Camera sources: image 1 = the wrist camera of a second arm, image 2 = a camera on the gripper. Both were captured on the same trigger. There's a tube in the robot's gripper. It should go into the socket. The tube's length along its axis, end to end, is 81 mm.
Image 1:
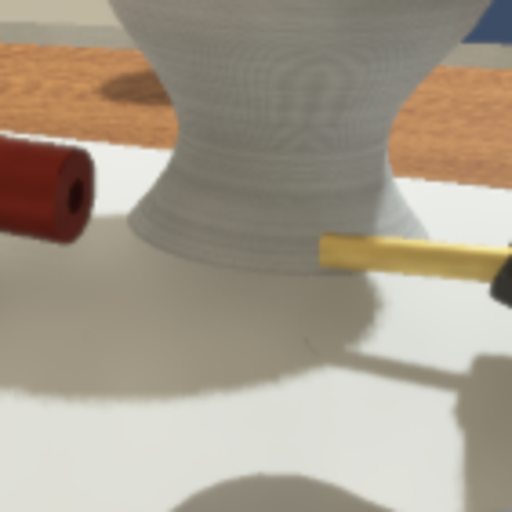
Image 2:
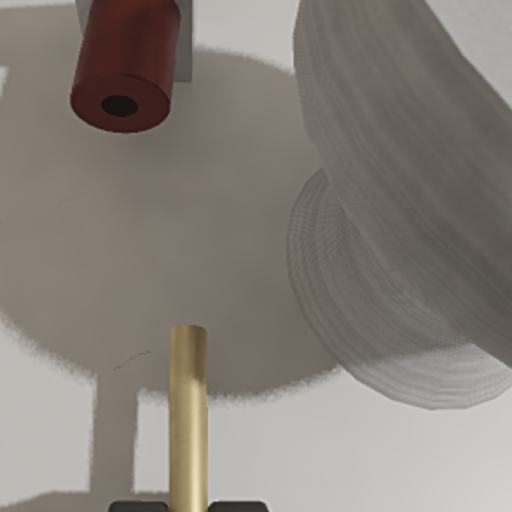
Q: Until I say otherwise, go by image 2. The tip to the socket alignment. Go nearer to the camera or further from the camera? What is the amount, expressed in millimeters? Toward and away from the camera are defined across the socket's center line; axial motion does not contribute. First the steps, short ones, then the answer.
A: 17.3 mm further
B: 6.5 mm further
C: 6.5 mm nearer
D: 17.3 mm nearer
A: Image 2: tip at (187, 331), socket at (119, 106)
Image 1: tip at (323, 249), socket at (76, 196)
Let g be the gap along the axis, d the offset away from image 2's camera, and s the offset to the right in image 2
s ≈ 17.6 mm
In image 2 it looks 38.6 mm out along the axis: 0.79 g + 0.61 d - 0.06 s = 38.6
In image 1 it looks 2.1 mm across the axis (down is positive): 0.97 d - 0.24 s = 2.1
Solving: g = 45.2 mm, d = 6.5 mm
Answer: C
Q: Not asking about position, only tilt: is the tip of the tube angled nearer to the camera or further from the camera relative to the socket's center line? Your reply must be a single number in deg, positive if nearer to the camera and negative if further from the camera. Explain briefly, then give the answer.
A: If it were straight, the tube would be seen about 73° from end-on
It's seen about 70° from end-on
Its rear end leans 73 - 70 = 3° nearer to the camera, so its tip points further from the camera
Answer: -3
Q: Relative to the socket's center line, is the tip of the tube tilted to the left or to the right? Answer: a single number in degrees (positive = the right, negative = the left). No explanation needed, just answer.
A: -4
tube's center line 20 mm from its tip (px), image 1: (432, 259)
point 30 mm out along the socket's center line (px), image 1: (219, 220)
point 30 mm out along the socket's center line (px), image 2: (100, 234)
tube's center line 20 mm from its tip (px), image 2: (188, 437)
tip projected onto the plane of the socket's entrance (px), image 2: (202, 132)
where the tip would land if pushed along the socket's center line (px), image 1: (110, 212)
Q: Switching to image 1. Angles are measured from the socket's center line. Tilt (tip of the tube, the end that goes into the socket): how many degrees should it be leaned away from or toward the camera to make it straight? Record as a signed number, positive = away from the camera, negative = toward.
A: 3°
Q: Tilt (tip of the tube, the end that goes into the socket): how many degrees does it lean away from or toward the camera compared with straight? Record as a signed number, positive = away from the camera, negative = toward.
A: -3°
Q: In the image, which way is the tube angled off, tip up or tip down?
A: Tip down
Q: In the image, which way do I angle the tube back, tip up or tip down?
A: Tip up
